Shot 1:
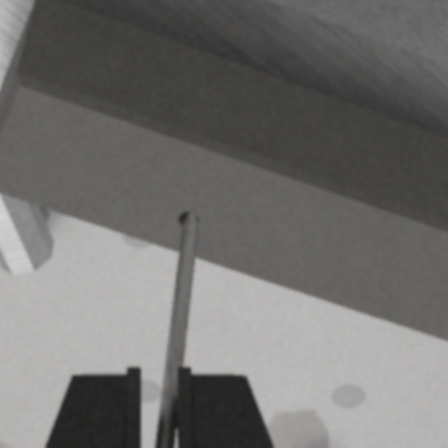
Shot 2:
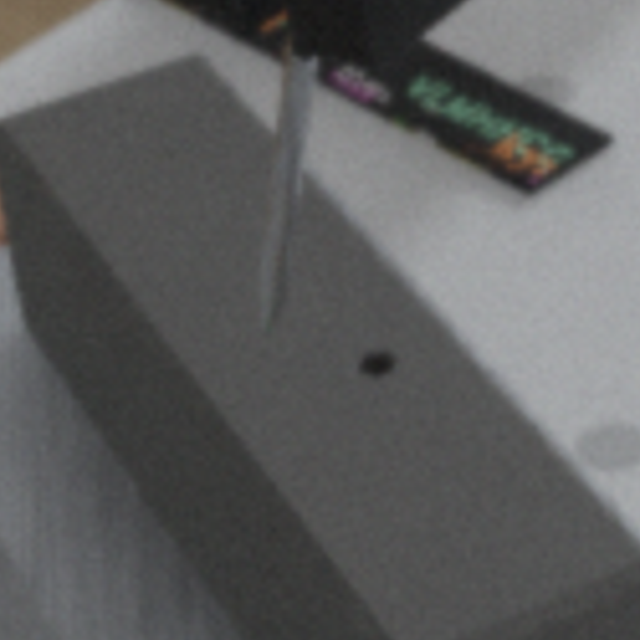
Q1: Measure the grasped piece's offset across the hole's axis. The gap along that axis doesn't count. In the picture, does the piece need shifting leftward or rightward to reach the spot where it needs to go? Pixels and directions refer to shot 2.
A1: It needs shifting rightward.
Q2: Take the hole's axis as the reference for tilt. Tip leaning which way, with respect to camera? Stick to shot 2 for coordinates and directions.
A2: Toward the camera.
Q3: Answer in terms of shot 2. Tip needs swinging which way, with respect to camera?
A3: Away from the camera.
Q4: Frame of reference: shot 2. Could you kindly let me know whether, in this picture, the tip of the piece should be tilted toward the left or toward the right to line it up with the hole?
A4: The tip should be tilted toward the right.
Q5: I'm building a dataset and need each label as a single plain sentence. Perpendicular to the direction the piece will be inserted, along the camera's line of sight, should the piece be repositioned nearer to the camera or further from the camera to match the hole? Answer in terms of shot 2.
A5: It should be repositioned further from the camera.
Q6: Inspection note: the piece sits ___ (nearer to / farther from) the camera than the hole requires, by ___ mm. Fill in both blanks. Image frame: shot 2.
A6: Nearer to, 6.2 mm
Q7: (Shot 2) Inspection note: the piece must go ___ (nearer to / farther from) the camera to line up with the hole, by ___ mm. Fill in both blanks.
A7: Farther from, 6.2 mm
